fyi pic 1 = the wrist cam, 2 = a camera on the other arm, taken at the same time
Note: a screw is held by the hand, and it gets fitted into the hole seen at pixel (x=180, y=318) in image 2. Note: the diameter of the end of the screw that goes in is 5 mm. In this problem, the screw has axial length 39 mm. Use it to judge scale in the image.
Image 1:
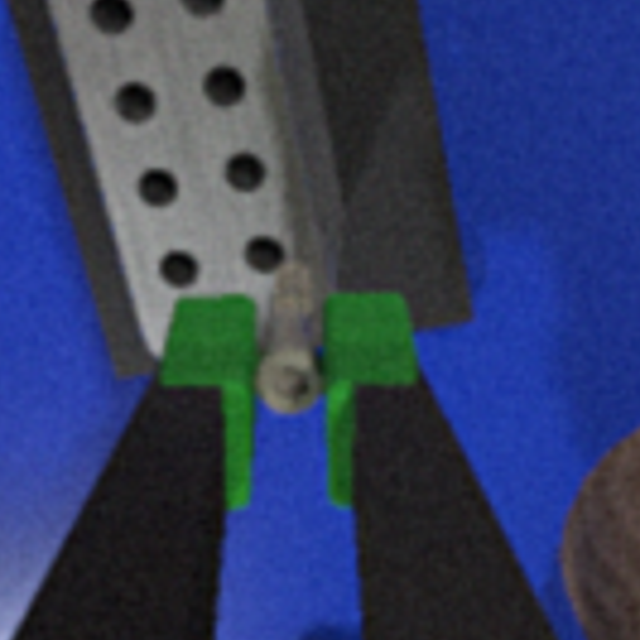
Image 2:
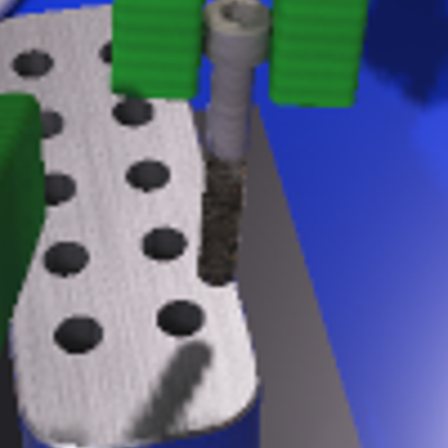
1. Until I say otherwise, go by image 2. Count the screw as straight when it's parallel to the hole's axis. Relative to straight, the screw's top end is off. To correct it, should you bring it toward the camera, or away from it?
toward
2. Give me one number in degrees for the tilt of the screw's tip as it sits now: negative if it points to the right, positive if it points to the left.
+4°
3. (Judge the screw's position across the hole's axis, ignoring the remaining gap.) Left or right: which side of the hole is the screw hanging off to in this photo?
right
